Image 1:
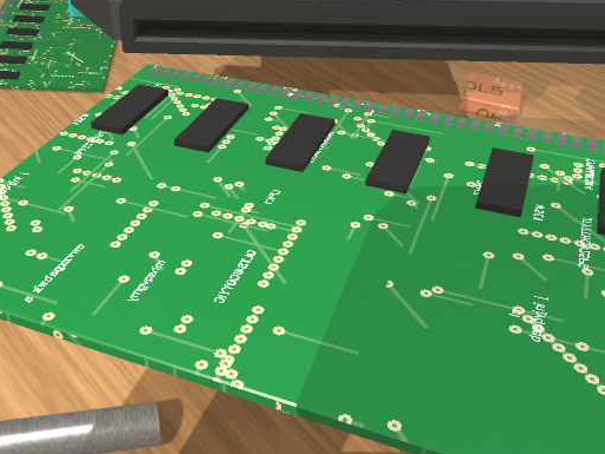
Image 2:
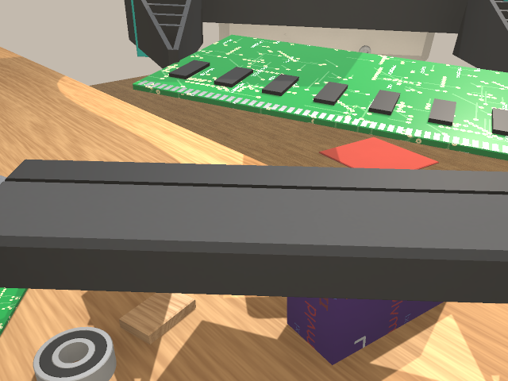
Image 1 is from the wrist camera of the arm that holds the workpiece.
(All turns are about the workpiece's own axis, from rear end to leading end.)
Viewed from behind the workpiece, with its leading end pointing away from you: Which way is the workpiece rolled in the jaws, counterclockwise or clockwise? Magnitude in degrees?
0°
